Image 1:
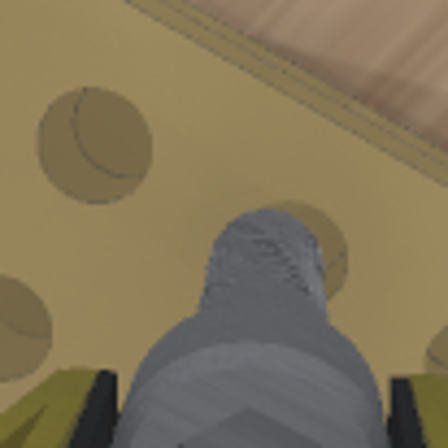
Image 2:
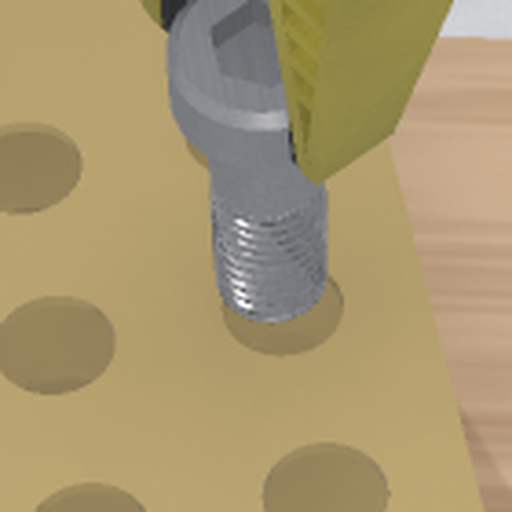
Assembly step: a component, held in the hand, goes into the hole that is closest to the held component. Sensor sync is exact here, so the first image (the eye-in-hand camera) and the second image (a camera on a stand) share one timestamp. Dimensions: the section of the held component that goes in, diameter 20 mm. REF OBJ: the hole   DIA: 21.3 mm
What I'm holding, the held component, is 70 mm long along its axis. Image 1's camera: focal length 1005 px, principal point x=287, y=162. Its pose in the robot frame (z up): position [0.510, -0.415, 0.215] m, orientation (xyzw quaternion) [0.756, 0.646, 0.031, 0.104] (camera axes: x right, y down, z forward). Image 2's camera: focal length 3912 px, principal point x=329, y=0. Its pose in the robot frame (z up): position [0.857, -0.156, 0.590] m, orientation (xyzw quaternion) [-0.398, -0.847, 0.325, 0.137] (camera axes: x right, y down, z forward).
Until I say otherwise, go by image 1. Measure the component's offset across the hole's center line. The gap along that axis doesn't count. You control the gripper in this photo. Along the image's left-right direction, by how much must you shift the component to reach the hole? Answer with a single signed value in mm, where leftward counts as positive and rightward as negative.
-3.7 mm

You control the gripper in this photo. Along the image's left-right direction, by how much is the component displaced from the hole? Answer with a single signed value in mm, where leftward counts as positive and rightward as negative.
+3.7 mm

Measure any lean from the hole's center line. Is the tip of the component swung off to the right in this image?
No.

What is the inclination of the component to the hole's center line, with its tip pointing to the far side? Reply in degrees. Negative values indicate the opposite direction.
-1

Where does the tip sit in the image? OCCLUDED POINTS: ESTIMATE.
x=266, y=261

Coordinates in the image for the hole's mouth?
x=289, y=258

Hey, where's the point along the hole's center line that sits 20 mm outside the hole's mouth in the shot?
x=278, y=294

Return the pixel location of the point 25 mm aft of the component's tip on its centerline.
x=262, y=317

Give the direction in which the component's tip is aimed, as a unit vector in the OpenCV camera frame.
[0.01, -0.24, 0.97]

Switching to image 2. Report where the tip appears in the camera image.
x=271, y=277

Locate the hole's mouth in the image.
x=282, y=306

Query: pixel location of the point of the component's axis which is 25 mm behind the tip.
x=268, y=198

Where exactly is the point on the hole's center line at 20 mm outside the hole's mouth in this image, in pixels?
x=278, y=235

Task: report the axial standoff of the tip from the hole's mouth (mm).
4.2

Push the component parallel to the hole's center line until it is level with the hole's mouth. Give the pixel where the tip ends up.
x=272, y=291

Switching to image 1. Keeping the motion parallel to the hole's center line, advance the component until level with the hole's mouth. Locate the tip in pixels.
x=269, y=254

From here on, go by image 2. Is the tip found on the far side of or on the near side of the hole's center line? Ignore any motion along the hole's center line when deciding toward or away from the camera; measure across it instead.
Far side

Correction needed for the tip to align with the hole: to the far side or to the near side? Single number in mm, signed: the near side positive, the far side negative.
3.3
